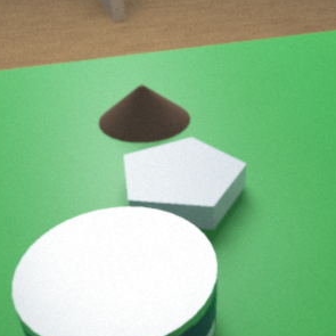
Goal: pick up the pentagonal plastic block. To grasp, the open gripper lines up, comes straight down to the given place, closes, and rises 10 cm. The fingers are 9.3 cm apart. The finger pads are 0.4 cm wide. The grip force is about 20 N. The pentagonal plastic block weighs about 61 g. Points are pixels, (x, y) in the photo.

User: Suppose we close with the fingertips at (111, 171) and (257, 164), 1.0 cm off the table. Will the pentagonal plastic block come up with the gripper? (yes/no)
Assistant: yes
